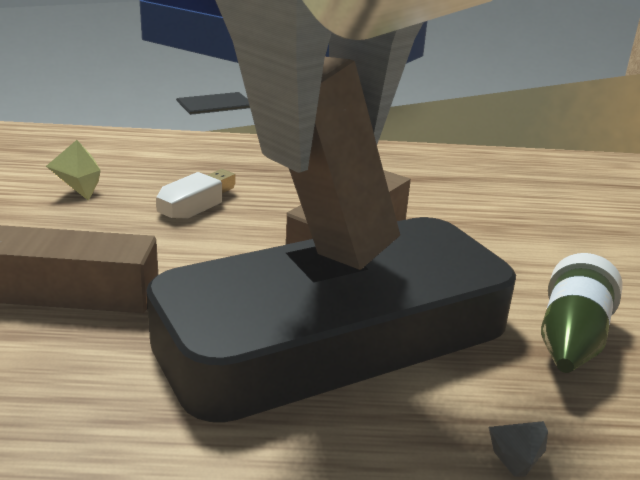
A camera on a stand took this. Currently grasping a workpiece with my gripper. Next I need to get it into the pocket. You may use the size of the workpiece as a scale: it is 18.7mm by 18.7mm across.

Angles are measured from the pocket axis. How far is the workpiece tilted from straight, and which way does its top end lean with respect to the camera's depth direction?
7 degrees, top end toward the camera
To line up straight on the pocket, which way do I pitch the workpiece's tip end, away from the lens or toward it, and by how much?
Toward the lens, 7°
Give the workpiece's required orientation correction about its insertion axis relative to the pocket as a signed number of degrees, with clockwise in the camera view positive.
16°
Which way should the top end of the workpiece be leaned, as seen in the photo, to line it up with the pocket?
Right
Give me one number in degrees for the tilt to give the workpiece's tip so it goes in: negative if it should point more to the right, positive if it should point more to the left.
+18°
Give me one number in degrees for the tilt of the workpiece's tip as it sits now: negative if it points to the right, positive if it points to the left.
-18°
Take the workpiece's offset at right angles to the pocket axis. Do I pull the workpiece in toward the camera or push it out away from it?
Push it out away from the camera, 1.5 mm.
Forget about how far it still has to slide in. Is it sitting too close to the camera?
Yes
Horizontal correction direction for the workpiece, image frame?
left
